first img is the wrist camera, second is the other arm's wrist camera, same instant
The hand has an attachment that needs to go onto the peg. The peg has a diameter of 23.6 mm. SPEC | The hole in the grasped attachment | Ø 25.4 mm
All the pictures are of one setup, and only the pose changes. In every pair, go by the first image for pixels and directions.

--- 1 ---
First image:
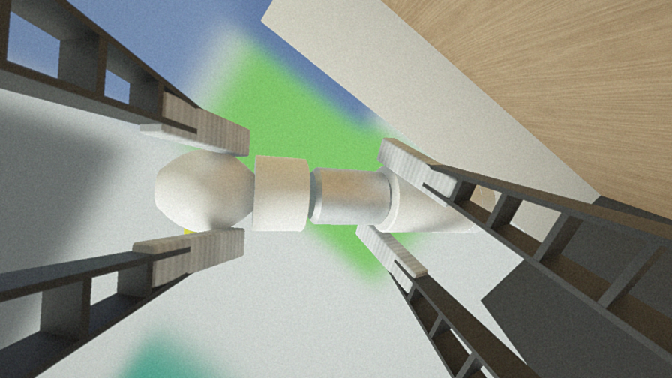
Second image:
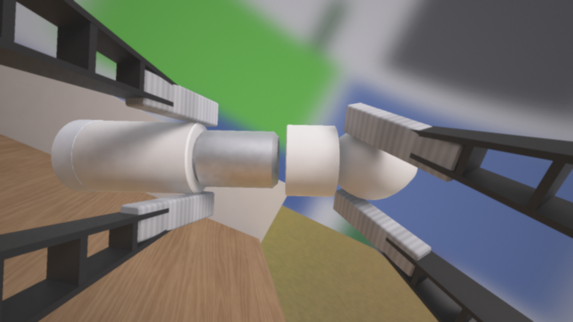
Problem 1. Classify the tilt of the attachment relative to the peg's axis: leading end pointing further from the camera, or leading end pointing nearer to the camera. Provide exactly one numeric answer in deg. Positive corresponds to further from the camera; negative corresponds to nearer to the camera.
0
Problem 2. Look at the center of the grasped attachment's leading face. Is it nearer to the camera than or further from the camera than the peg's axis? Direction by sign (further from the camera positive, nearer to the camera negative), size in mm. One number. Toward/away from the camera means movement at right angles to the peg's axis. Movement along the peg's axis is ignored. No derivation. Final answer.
0
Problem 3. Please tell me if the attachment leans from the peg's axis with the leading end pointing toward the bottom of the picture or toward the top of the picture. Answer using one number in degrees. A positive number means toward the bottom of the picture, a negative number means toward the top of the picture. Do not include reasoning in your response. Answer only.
0
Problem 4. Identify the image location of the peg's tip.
x=310, y=195
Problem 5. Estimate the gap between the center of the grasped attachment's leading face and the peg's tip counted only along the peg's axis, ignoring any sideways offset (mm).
3 mm

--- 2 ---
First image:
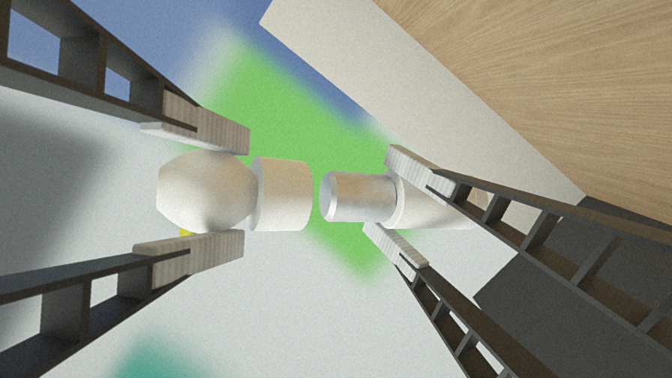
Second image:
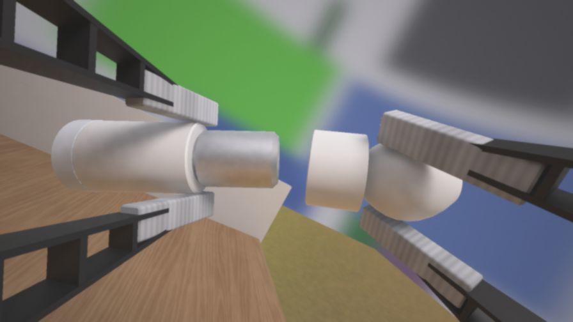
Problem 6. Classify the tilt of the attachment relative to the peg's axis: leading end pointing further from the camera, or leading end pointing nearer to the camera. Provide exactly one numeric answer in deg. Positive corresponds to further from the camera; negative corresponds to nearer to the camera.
10
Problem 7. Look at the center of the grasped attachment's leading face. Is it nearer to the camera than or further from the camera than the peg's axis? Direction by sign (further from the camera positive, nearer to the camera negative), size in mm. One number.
-6
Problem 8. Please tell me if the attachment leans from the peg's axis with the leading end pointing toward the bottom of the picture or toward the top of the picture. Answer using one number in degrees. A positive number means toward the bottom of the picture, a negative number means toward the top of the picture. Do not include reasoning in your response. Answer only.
1
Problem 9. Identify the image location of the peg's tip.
x=324, y=195
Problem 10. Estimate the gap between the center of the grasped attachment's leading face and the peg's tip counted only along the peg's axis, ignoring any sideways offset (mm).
13 mm

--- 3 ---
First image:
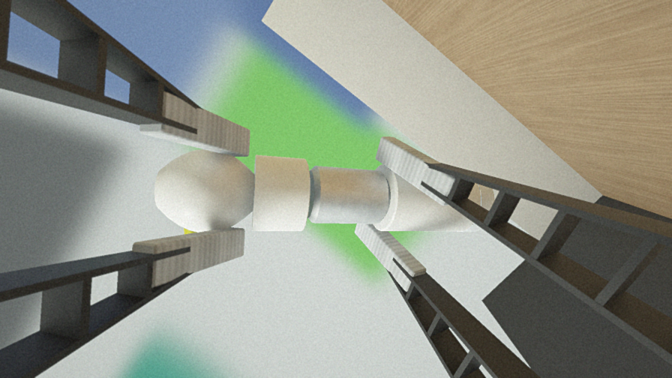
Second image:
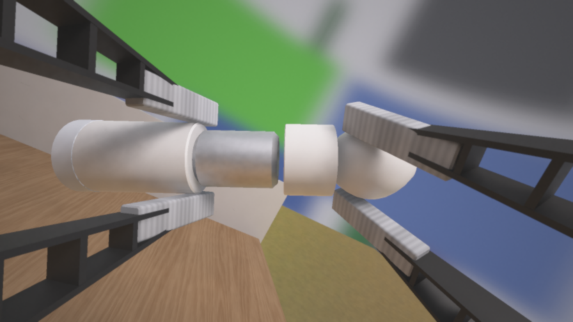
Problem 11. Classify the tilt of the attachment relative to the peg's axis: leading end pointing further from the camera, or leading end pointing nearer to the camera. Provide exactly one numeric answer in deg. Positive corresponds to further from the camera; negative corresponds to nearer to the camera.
0
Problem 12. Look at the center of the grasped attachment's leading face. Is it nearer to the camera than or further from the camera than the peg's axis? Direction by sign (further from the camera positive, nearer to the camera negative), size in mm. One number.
0
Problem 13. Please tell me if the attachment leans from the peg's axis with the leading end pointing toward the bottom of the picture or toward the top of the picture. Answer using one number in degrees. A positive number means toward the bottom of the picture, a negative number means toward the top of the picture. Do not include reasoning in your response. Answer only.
0
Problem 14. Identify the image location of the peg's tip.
x=308, y=194
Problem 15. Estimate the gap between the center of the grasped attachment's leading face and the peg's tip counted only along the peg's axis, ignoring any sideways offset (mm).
3 mm

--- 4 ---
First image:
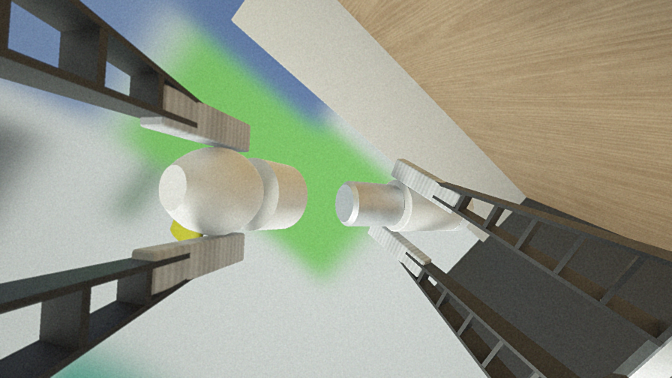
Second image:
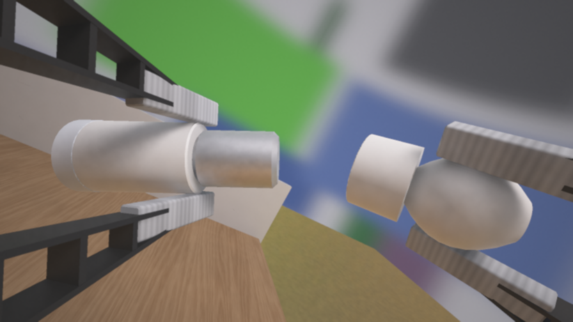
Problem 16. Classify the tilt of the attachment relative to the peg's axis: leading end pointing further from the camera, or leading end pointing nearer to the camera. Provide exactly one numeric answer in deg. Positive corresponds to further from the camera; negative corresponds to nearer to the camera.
34
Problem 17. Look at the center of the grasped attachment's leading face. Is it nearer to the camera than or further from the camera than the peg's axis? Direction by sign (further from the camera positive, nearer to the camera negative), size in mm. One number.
-2
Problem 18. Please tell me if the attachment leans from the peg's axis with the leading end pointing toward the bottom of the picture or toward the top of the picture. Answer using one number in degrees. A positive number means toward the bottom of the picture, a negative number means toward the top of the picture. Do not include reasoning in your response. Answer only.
1
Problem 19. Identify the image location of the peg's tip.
x=344, y=203
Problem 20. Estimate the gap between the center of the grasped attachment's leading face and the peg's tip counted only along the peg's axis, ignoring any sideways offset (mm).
34 mm

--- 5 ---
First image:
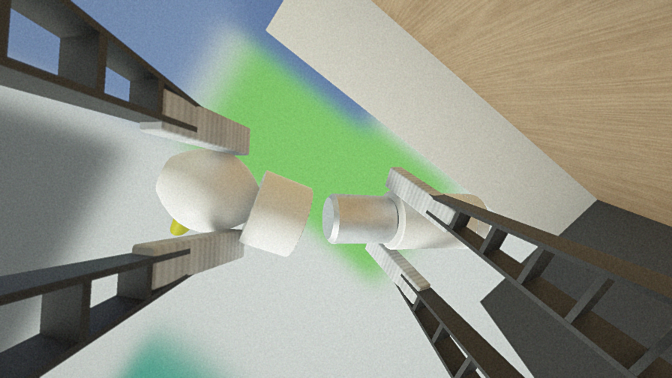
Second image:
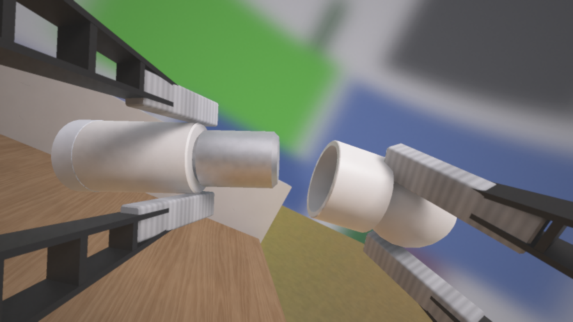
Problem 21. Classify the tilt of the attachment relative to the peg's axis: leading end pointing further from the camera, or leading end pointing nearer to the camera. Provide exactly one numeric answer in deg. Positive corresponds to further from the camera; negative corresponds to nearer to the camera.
2
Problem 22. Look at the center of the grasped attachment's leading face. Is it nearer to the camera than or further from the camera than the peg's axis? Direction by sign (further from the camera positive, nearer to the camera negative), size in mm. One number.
-14
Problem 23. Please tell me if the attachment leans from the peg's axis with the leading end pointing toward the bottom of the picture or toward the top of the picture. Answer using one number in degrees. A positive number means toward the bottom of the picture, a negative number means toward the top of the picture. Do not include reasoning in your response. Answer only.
18
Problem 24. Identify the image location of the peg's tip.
x=327, y=218
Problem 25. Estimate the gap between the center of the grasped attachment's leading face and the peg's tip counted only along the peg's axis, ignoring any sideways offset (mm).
17 mm

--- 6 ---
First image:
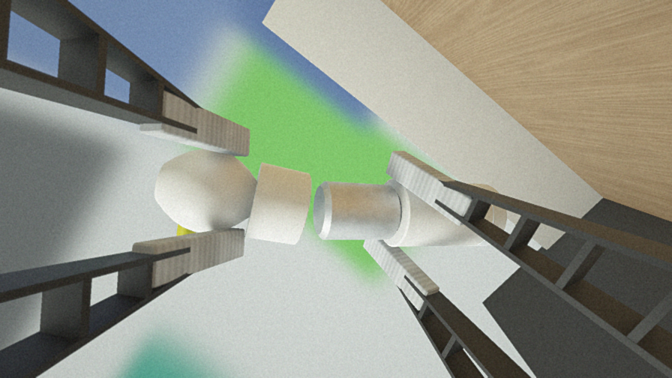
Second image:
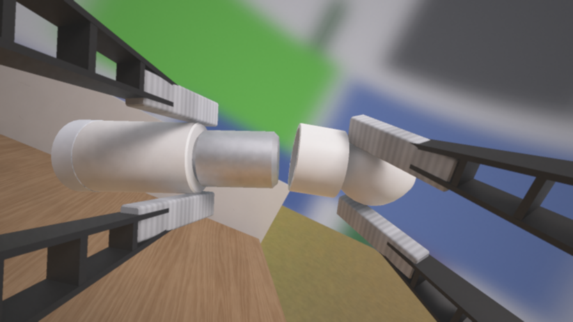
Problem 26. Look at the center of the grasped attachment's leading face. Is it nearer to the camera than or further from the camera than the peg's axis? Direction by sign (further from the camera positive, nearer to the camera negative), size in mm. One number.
4
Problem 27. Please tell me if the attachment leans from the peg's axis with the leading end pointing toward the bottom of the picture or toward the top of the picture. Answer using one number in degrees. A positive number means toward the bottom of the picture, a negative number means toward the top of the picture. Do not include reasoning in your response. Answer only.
9
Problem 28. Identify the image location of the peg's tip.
x=318, y=210
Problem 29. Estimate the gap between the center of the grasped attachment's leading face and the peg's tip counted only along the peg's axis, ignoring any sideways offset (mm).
7 mm
